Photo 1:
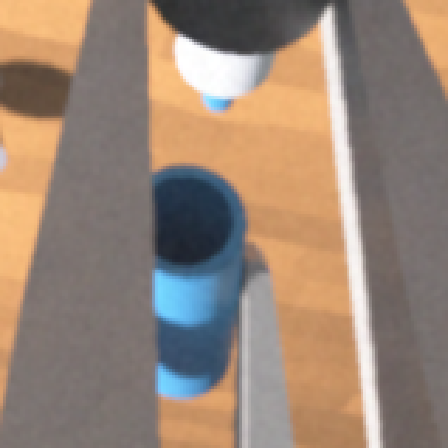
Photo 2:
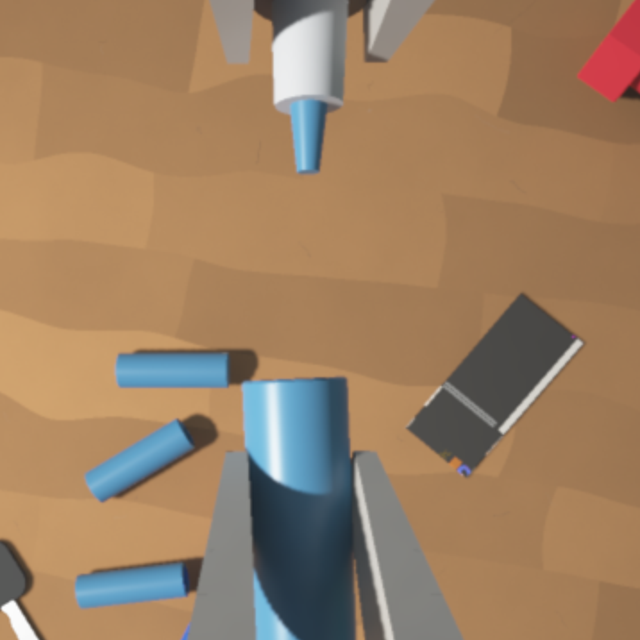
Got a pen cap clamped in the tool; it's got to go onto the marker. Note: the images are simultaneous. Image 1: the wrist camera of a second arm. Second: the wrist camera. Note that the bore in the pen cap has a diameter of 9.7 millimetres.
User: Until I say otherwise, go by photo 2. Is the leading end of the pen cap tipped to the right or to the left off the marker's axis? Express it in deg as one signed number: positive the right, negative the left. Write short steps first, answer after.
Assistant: Leading end at (294, 378)
30 mm back along its center line: (304, 625)
If it were straight, that would be at (293, 625)
The difference has a component of 11.3 px to the right
At about 8.24 px/mm, that's 11.3 / 8.24 = 1.4 mm
Its rear end leans asin(1.4 / 30) = 3° that way, so its leading end points to the left
Answer: -3

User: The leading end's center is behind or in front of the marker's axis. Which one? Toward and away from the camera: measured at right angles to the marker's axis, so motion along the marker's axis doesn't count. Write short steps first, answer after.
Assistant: Photo 2: leading end at (294, 378), marker at (308, 172)
Photo 1: leading end at (185, 219), marker at (218, 97)
Let g be the gap along the axis, d the offset away from photo 2's camera, and s the offset to the right in photo 2
s ≈ -1.5 mm
In photo 2 it looks 23.3 mm out along the axis: 0.98 g + 0.22 d = 23.3
In photo 1 it looks 12.5 mm out along the axis: 0.48 g - 0.88 d - 0.07 s = 12.5
Solving: g = 24.0 mm, d = -1.0 mm
Answer: in front
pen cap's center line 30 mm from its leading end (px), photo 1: (182, 322)
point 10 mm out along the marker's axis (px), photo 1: (210, 149)
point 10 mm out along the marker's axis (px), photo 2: (307, 258)
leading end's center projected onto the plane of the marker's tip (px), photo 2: (295, 170)
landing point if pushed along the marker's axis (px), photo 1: (200, 106)
